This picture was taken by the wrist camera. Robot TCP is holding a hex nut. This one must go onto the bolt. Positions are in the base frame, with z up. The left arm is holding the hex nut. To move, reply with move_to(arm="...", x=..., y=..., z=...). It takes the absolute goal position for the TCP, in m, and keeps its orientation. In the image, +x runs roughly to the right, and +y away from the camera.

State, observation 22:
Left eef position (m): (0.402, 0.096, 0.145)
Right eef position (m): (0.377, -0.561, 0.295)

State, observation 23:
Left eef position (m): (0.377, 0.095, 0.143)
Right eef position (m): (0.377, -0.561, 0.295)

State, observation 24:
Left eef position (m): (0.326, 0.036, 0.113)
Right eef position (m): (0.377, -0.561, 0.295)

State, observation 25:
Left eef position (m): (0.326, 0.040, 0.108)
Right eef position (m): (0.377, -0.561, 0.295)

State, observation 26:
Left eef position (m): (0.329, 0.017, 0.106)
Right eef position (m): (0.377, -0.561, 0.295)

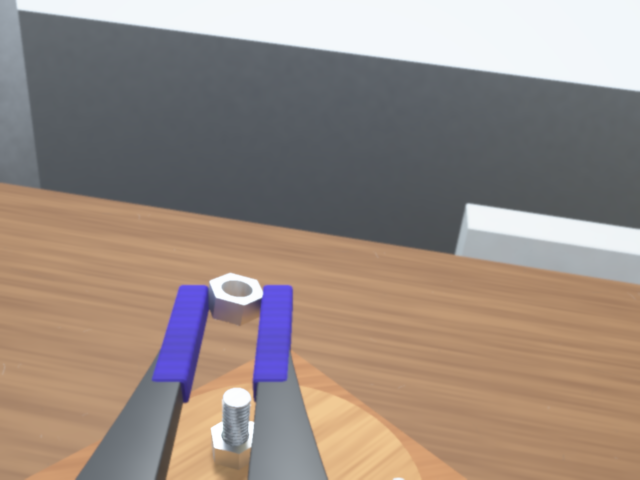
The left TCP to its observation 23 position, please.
move_to(arm="left", x=0.377, y=0.095, z=0.143)
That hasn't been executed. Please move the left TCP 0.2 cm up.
move_to(arm="left", x=0.329, y=0.017, z=0.108)
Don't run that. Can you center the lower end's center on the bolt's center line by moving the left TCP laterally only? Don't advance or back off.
move_to(arm="left", x=0.331, y=0.014, z=0.106)
